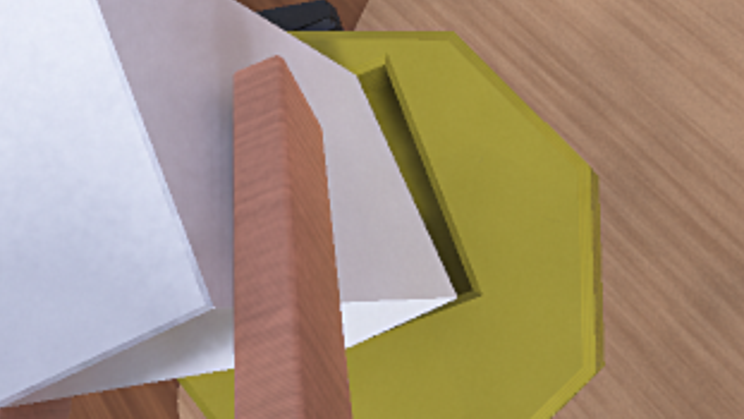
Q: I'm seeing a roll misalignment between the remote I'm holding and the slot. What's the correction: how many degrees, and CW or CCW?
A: 3.6° CW
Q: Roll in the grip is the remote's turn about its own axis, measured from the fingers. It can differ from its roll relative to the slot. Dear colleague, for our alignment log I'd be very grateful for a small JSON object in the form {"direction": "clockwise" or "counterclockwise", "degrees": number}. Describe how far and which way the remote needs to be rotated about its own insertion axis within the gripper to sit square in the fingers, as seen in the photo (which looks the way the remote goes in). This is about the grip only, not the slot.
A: {"direction": "clockwise", "degrees": 3.6}
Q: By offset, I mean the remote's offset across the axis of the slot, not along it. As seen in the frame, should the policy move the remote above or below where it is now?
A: Above
